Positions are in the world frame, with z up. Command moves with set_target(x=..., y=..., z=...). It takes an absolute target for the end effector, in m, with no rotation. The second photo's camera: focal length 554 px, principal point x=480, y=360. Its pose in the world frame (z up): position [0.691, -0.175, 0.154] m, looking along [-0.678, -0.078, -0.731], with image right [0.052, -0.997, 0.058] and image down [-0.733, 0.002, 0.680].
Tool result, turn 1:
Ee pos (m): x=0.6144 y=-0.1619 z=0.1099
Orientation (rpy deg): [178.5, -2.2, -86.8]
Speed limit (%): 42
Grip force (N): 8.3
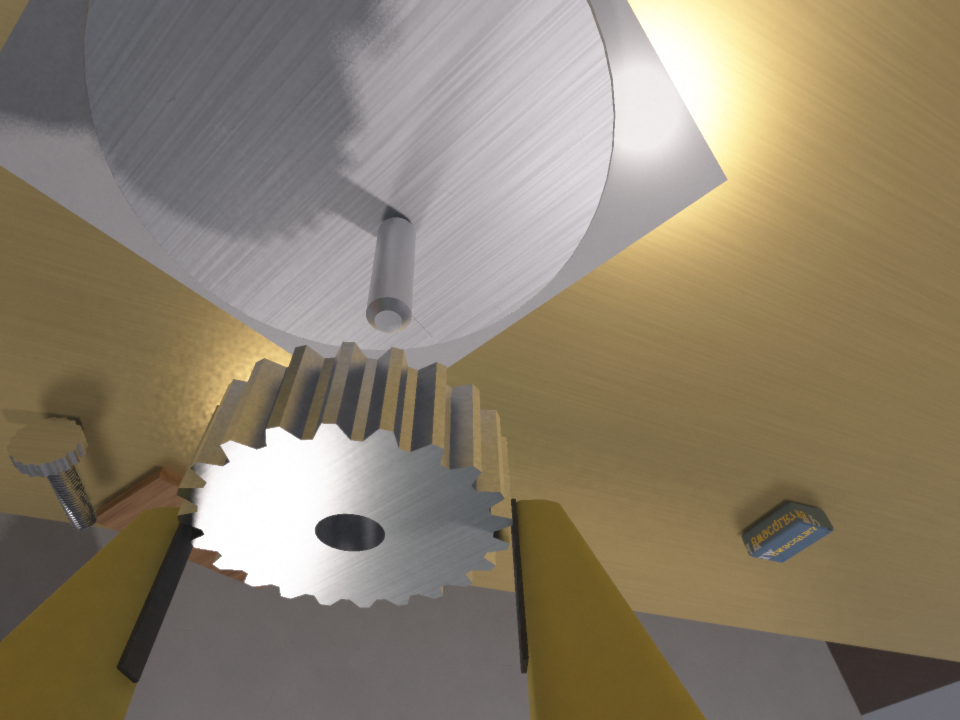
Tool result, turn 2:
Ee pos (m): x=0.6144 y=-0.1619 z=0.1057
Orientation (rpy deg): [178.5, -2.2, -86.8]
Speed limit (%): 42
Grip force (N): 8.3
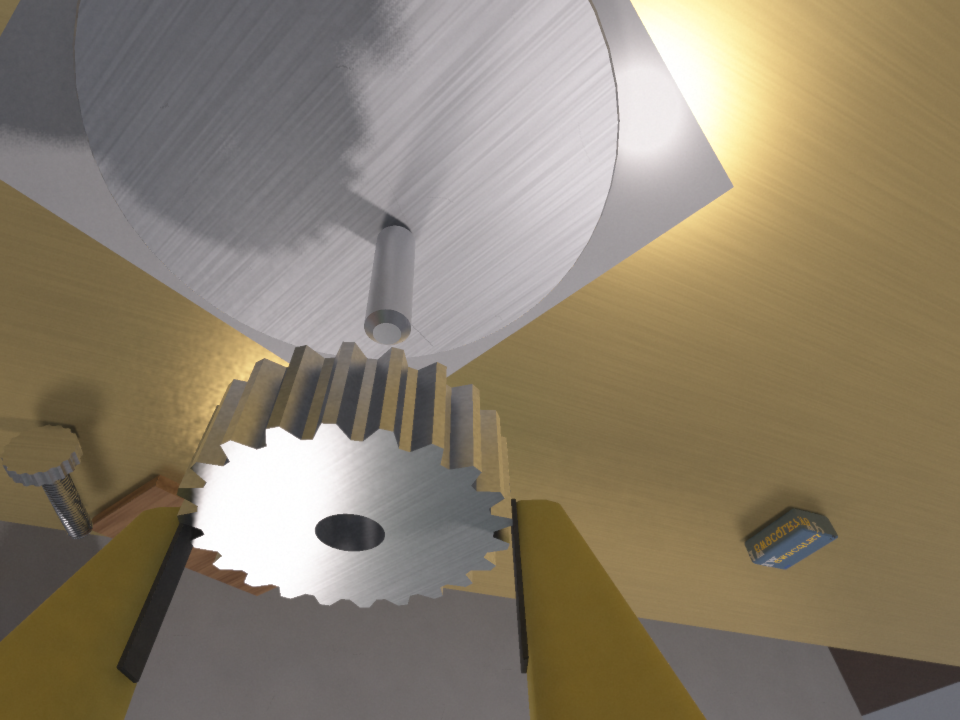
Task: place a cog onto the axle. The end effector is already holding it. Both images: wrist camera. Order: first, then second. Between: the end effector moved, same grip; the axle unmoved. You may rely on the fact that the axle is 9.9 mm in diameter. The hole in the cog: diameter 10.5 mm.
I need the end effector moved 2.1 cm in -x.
set_target(x=0.5934, y=-0.1619, z=0.1057)

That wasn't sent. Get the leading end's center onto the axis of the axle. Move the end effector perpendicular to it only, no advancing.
set_target(x=0.6156, y=-0.1639, z=0.1057)

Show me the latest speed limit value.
42%
